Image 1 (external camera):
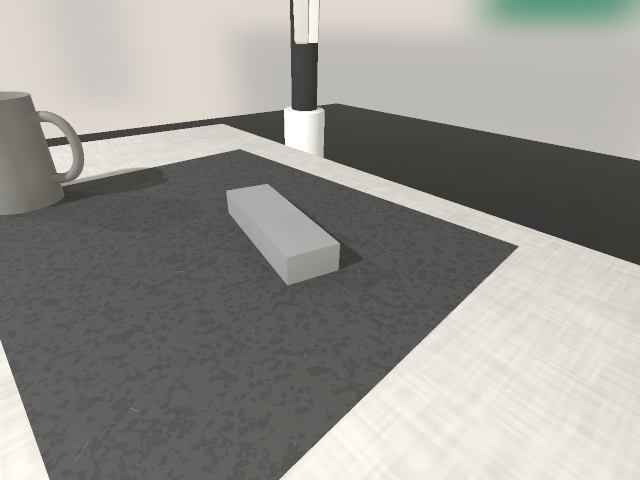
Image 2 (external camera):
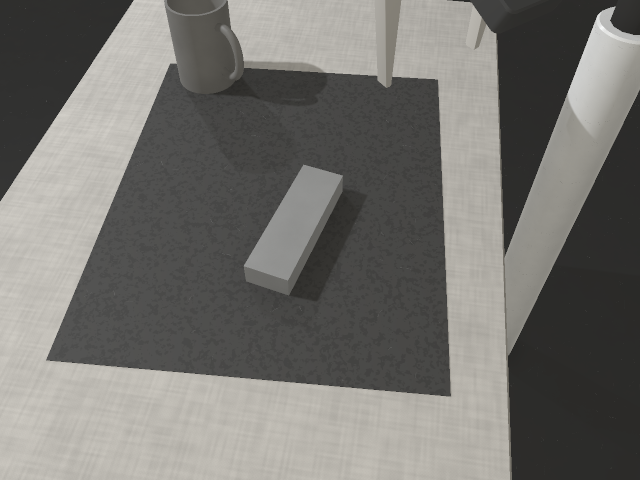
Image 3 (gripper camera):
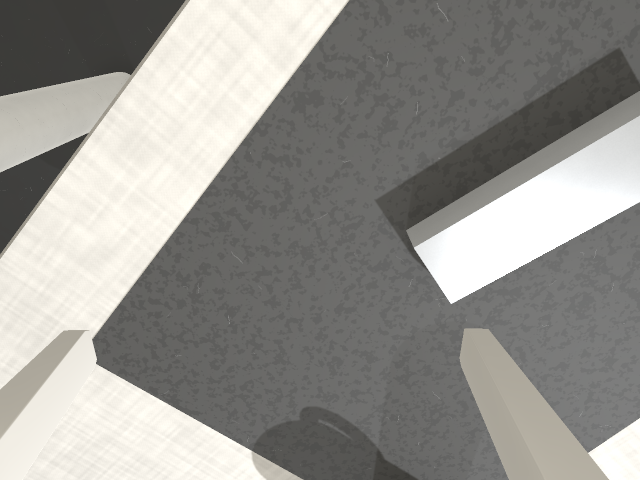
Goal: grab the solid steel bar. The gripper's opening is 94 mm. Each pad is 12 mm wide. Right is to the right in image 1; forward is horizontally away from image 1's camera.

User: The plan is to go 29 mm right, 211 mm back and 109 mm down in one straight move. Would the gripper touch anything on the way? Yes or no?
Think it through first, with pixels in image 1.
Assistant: Path of the gripper's tip: [308, 43] to [341, 238]
Height above the table: 153 mm to 44 mm
Nothing is in the way.
Answer: No
